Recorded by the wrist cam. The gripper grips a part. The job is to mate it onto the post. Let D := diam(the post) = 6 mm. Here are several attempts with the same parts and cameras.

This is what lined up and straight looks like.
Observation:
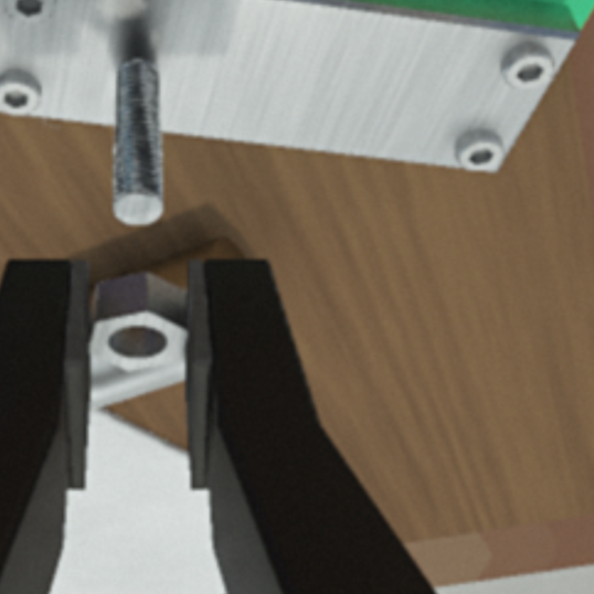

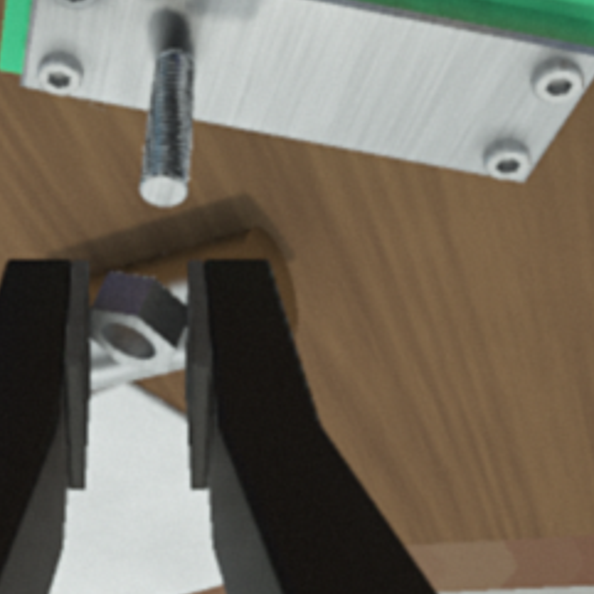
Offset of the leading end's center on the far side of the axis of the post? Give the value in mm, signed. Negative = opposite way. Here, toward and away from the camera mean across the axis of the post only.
-3.8

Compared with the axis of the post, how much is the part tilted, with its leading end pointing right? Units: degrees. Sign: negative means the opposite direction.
+17

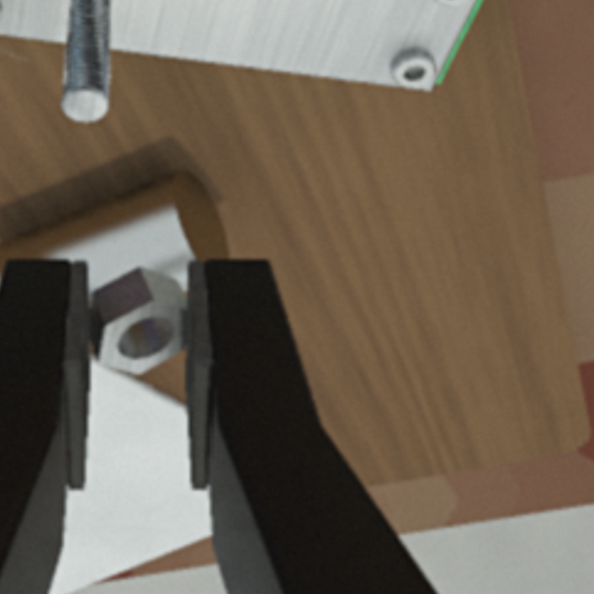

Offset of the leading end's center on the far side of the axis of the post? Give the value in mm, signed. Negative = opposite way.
+1.9

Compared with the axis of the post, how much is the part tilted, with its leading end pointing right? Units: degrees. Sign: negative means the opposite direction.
-18

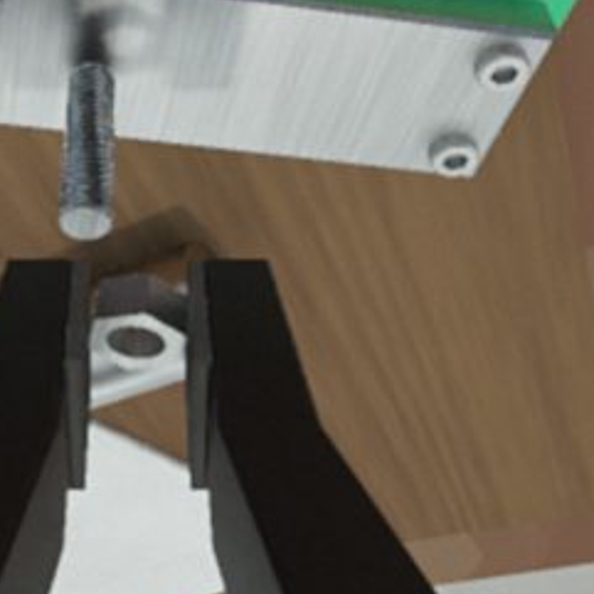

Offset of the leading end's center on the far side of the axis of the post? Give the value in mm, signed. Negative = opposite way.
+3.6

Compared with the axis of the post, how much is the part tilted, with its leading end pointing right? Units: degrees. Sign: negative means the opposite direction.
+6

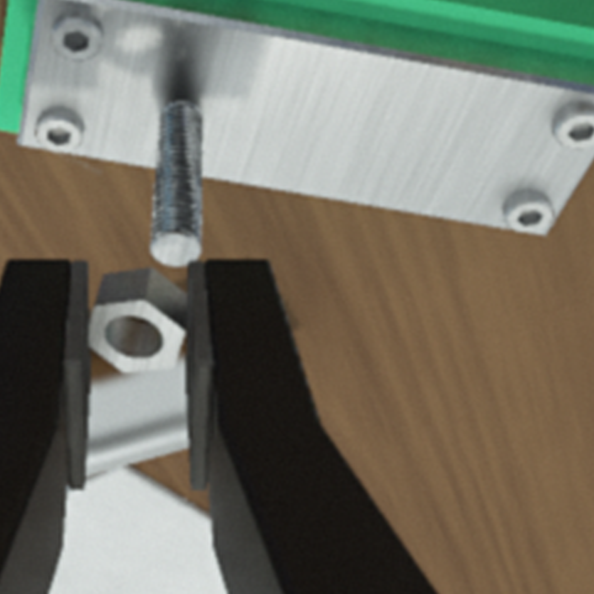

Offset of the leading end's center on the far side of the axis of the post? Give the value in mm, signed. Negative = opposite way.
-1.6

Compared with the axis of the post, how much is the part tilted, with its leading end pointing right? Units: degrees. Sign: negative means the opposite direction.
+7

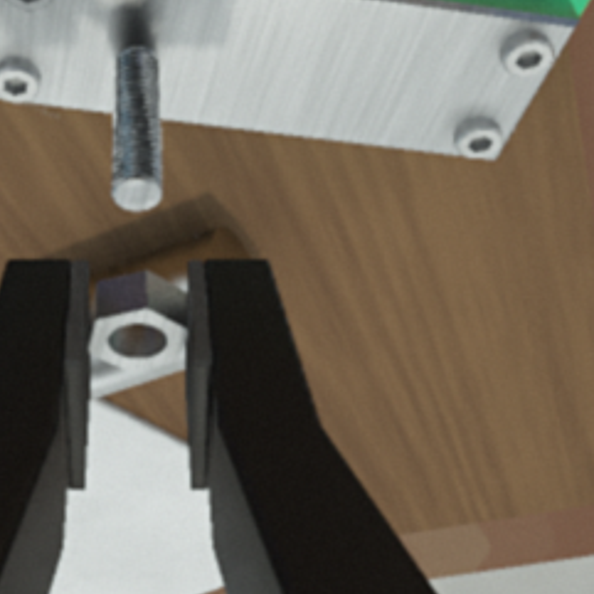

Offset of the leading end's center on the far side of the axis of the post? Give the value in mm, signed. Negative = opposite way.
+1.2

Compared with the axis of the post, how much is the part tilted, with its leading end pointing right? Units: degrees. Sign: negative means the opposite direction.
0

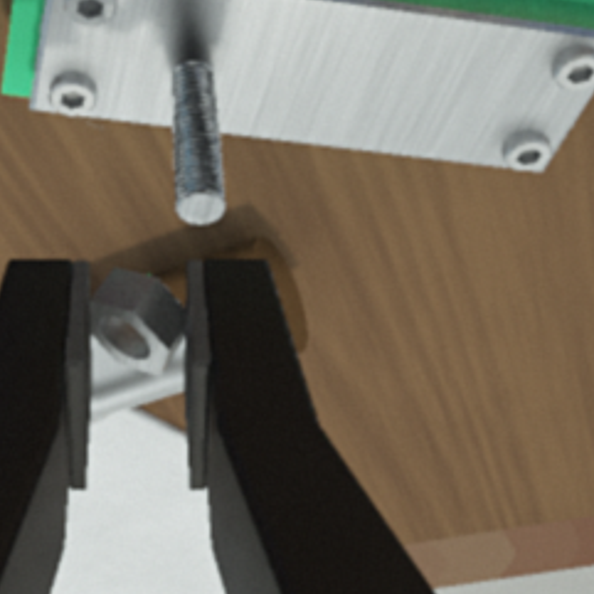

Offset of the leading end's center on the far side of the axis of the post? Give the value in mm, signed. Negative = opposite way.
-1.7

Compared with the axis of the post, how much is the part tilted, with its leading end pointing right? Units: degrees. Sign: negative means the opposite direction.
+31
